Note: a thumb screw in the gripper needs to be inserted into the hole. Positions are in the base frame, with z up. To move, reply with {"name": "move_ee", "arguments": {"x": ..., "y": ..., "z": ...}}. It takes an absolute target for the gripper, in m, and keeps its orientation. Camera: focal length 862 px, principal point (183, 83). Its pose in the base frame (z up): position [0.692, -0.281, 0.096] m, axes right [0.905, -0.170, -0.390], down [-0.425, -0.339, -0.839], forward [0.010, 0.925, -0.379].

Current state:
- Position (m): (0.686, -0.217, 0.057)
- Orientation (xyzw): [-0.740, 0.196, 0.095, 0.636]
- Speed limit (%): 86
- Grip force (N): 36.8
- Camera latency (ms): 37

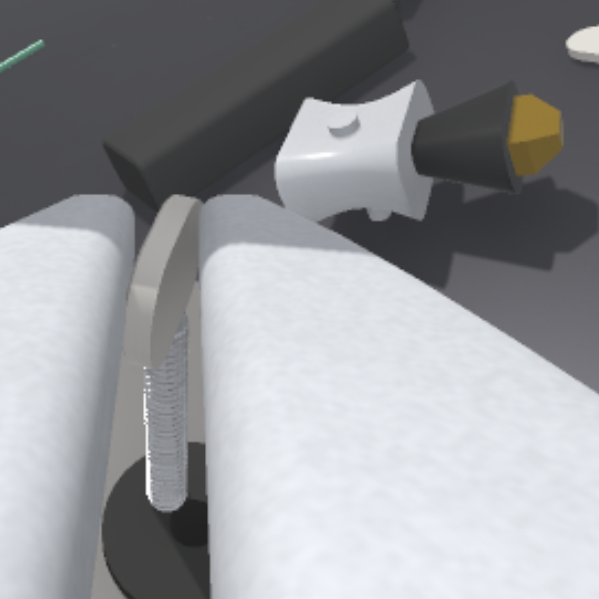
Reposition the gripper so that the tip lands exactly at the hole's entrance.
{"name": "move_ee", "arguments": {"x": 0.688, "y": -0.220, "z": 0.055}}

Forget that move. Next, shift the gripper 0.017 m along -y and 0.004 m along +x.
{"name": "move_ee", "arguments": {"x": 0.690, "y": -0.234, "z": 0.057}}

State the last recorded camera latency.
37 ms
